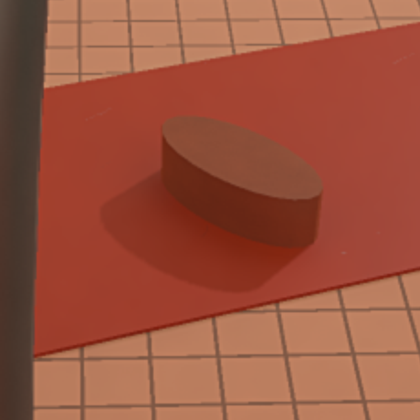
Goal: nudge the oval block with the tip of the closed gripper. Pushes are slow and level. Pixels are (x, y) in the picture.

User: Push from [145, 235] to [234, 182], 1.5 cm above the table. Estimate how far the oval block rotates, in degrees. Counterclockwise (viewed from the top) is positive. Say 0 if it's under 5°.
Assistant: 0
